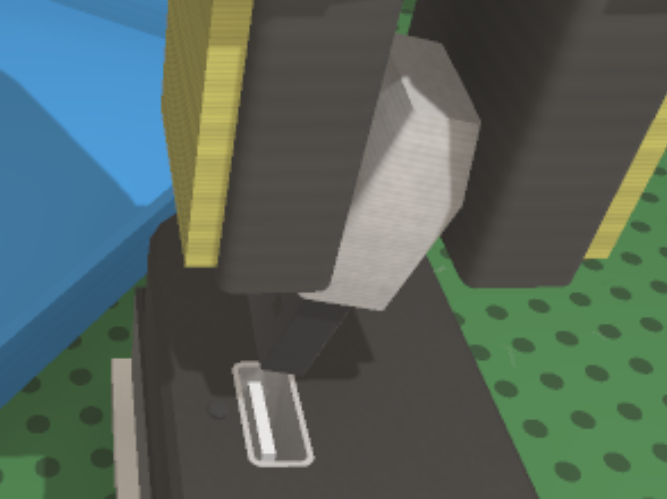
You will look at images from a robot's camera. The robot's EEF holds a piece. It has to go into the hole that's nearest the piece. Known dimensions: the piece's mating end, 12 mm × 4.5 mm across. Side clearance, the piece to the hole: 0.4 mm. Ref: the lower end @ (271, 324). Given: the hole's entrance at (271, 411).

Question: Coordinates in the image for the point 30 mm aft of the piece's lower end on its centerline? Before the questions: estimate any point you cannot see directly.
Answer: (422, 87)
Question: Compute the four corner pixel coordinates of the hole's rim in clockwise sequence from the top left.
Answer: (237, 366), (285, 366), (308, 461), (255, 462)
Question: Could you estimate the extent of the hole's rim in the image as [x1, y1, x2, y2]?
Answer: [237, 366, 308, 462]
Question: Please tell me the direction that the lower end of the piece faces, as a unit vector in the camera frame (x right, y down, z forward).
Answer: [-0.26, 0.67, 0.69]
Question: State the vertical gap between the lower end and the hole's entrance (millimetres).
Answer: 9.6 mm
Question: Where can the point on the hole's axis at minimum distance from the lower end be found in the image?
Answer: (283, 345)
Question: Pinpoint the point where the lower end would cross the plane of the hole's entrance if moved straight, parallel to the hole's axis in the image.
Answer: (260, 390)
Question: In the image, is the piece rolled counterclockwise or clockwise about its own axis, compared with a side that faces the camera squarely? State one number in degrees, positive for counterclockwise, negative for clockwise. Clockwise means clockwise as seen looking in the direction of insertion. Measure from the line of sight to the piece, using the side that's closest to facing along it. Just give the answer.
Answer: 32
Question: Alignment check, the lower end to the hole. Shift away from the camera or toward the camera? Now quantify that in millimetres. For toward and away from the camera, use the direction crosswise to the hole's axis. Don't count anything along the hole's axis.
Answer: toward, 2.6 mm
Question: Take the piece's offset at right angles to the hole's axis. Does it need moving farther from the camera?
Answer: No.
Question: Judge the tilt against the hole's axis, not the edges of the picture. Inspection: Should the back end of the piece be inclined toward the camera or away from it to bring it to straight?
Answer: The back end should be inclined 3° away from the camera.
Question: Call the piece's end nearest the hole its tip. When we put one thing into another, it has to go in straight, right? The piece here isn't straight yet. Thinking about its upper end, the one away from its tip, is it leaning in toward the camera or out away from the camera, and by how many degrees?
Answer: In toward the camera, 3 degrees.
